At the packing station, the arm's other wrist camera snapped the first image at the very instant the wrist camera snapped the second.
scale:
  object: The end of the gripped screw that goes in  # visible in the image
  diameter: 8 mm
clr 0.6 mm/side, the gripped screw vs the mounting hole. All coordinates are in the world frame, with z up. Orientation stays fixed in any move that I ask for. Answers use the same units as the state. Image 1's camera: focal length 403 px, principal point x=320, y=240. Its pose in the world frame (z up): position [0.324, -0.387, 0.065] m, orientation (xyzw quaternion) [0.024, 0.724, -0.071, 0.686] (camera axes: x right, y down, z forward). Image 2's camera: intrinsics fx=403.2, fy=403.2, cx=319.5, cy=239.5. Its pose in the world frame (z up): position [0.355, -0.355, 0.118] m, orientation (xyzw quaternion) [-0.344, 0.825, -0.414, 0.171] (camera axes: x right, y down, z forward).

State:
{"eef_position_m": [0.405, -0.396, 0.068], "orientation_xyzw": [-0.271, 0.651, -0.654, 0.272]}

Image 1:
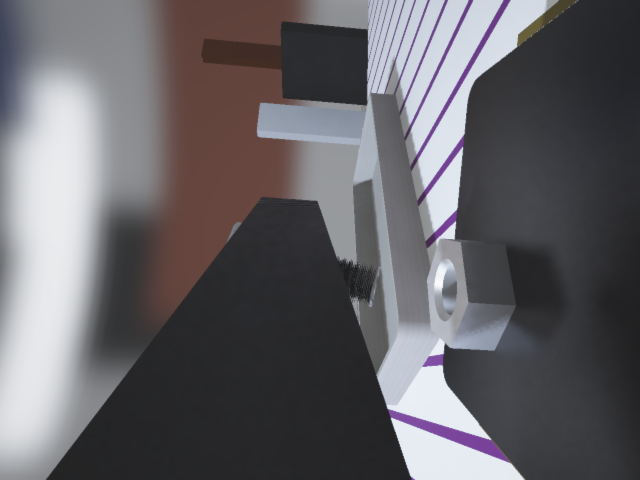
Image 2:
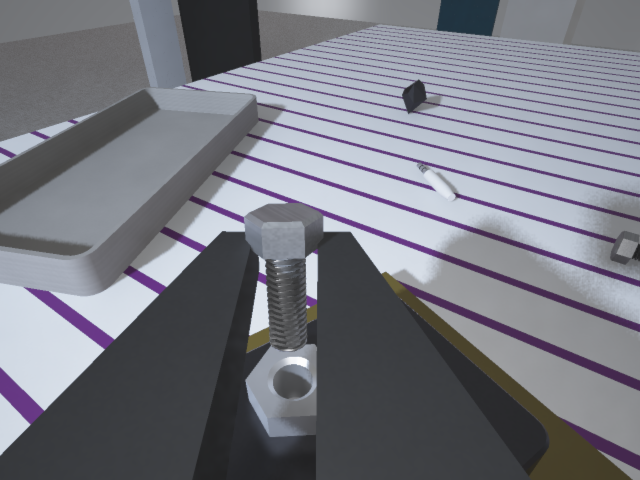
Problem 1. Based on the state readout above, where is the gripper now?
[0.405, -0.396, 0.068]

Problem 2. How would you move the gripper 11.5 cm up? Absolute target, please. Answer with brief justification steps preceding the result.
Now at [0.405, -0.396, 0.068]
Move by [0.000, 0.000, 0.115]
x: 0.405 + 0.000 = 0.405
y: -0.396 + 0.000 = -0.396
z: 0.068 + 0.115 = 0.183
Answer: [0.405, -0.396, 0.183]

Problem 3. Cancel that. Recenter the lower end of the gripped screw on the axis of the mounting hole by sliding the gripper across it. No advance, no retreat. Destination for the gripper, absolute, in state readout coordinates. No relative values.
[0.405, -0.396, 0.068]
